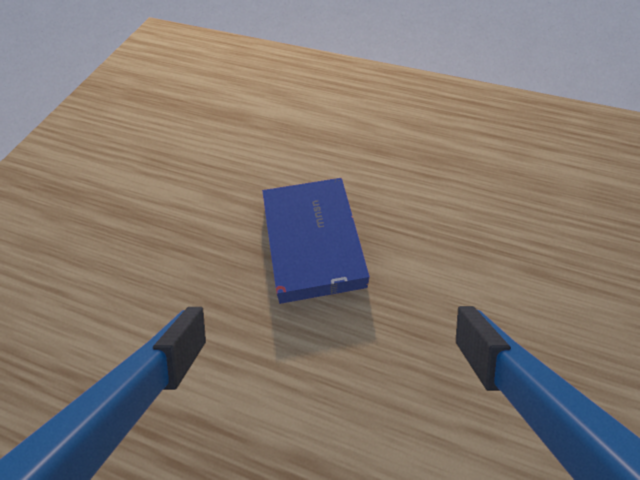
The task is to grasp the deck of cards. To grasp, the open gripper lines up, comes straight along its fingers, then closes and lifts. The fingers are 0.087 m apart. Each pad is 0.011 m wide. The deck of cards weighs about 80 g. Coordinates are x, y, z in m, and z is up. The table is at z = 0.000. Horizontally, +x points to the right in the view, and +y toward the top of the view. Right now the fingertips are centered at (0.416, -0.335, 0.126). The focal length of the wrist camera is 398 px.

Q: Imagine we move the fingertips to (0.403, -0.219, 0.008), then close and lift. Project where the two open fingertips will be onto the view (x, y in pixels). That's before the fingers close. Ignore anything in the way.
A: (253, 230) and (369, 229)

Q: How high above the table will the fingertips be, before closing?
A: 0.008 m

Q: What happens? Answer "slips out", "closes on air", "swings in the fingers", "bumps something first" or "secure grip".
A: secure grip

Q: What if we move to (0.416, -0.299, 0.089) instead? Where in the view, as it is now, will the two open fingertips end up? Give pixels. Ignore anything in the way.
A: (237, 278) and (421, 278)

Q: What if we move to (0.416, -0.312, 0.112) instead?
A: (223, 281) and (435, 280)

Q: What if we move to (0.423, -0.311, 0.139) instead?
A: (224, 244) and (471, 243)

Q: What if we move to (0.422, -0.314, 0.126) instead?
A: (228, 270) and (460, 269)

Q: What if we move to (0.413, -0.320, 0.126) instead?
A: (201, 286) and (438, 285)

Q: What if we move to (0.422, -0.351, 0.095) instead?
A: (234, 389) and (455, 390)

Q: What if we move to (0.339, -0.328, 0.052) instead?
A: (98, 361) and (264, 361)

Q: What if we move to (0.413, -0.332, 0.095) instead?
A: (219, 342) and (427, 342)
